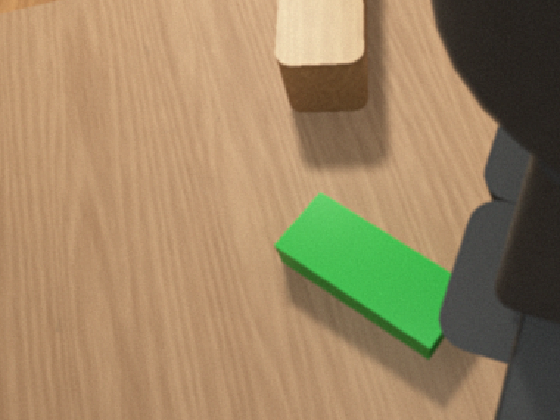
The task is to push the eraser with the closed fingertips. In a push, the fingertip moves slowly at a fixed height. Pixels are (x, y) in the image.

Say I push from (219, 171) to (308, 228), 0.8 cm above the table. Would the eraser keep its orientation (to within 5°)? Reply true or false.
true
